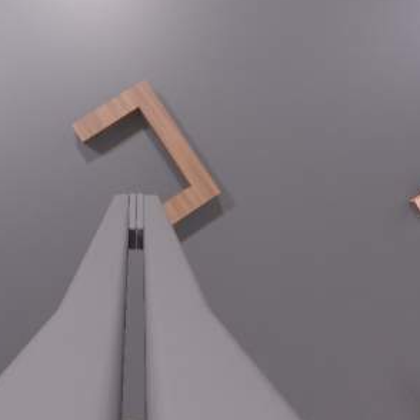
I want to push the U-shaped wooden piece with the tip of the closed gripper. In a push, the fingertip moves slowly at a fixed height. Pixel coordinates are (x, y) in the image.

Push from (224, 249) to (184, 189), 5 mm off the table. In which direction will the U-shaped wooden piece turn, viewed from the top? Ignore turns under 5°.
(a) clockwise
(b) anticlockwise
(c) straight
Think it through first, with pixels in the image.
In the image, it goes mostly up.
The center of mass is at (155, 152).
The push's line passes through the center of mass.
Pushing up, through the center of mass, slides it with almost no turn.
Answer: c
